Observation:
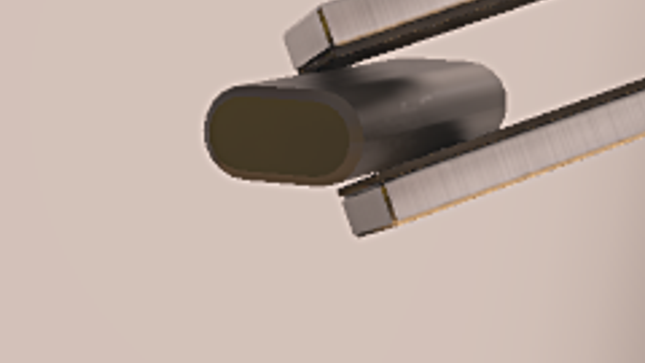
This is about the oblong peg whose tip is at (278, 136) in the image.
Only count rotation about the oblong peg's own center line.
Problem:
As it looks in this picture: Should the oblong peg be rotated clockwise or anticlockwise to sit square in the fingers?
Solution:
anticlockwise
